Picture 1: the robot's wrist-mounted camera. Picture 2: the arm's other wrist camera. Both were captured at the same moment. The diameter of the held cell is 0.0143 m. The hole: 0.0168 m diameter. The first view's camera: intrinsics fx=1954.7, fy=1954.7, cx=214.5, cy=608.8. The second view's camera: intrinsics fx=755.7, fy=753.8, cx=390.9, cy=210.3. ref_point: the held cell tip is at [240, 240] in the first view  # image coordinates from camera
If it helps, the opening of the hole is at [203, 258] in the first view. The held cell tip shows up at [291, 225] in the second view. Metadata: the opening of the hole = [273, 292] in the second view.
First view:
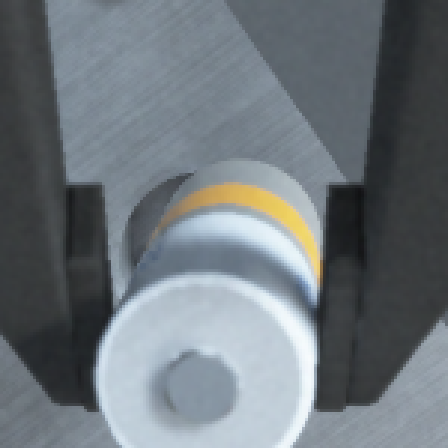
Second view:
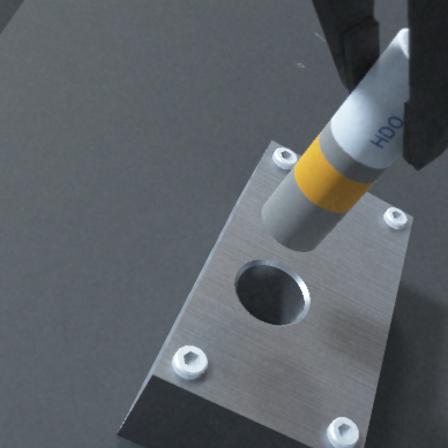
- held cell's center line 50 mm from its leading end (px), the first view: [203, 383]
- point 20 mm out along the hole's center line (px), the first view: [201, 282]
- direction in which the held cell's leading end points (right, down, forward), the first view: [0.06, -0.36, 0.93]
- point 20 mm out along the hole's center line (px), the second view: [309, 239]
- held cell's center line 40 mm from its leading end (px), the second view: [400, 95]
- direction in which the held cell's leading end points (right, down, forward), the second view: [-0.57, 0.60, 0.56]
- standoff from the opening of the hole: 22.4 mm
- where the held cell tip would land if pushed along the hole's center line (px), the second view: [251, 285]
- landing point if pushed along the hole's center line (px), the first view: [238, 217]
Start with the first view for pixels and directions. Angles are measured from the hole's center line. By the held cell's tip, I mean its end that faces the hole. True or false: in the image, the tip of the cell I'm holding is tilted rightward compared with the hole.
True
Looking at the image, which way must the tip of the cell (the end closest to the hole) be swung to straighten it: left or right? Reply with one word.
left
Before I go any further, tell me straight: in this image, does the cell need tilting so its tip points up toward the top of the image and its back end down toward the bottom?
No
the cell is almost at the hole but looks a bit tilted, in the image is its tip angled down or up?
its tip is angled up.
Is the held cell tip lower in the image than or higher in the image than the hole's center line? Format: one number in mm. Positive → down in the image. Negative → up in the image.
-4.0
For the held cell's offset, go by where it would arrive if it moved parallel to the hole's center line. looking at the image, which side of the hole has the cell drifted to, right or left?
right
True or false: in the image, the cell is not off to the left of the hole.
True
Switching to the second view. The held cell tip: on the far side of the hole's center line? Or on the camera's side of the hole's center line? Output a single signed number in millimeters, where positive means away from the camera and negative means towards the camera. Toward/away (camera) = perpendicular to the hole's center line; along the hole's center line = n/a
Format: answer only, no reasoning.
-2.0
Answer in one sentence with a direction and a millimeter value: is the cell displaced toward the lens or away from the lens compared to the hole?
It is displaced 2.0 mm toward the lens.
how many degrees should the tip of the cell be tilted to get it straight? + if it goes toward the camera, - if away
-3°
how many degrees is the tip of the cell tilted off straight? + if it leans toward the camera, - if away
+3°
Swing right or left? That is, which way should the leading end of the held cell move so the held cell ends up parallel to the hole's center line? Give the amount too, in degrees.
right, 5°
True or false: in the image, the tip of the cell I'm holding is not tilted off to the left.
False
